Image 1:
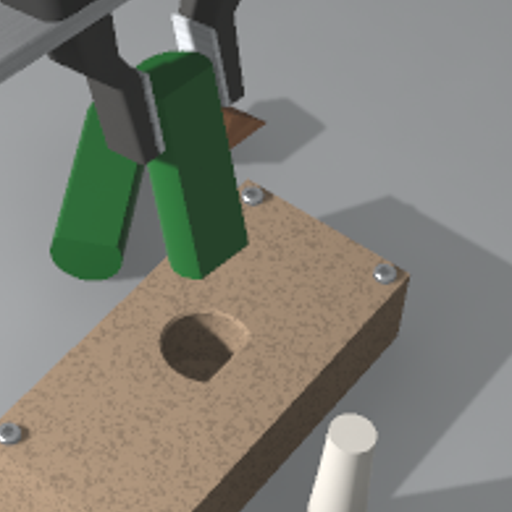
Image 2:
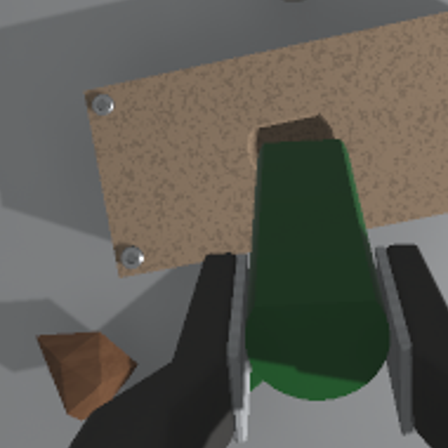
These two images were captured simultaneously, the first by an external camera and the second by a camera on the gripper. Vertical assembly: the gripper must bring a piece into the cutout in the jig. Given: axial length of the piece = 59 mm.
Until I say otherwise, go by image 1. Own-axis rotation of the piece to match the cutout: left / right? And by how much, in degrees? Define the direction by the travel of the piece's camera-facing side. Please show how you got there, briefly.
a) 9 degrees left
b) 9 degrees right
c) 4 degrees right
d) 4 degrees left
Across its leading end, its midline runs from [180, 275] to [237, 232]
Matched to the cutout, that would run from [184, 277] to [233, 230]
So it's rolled about 9° left
Answer: b

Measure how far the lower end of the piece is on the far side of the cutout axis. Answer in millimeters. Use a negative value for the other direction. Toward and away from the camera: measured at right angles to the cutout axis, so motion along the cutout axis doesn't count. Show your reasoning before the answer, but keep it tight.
Leading end at [209, 253], cutout at [206, 344]
Gap along the axis ≈ 43.2 mm
Pushed straight in, it lands at [196, 355]
Its miss has a component of 11.7 px closer to the camera
Scale that way ≈ 2.78 px/mm
Offset = 11.7 / 2.78 = 4.2 mm
Answer: -4.2

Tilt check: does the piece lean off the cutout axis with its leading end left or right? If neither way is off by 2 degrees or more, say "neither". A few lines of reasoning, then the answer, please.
Leading end at [209, 253]
50 mm back along its center line: [177, 102]
If it were straight, that would be at [225, 124]
The difference has a component of 50.6 px left
At about 3.9 px/mm, that's 50.6 / 3.9 = 13.0 mm
Its rear end leans asin(13.0 / 50) = 15° that way, so its leading end points right
Answer: right

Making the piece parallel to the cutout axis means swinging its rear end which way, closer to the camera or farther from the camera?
closer

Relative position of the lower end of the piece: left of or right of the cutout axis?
left

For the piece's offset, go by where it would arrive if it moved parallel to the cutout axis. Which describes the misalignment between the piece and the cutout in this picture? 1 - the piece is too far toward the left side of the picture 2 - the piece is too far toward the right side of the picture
1
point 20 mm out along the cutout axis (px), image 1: [212, 298]
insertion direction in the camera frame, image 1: [-0.05, 0.75, 0.66]
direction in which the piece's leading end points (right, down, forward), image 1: [0.19, 0.85, 0.49]
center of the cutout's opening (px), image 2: [291, 147]
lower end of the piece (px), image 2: [303, 165]
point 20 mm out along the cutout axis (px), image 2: [288, 156]
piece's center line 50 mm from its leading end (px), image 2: [314, 301]
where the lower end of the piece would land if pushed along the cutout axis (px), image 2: [306, 143]

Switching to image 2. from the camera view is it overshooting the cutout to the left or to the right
to the right

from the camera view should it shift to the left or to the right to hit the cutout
to the left
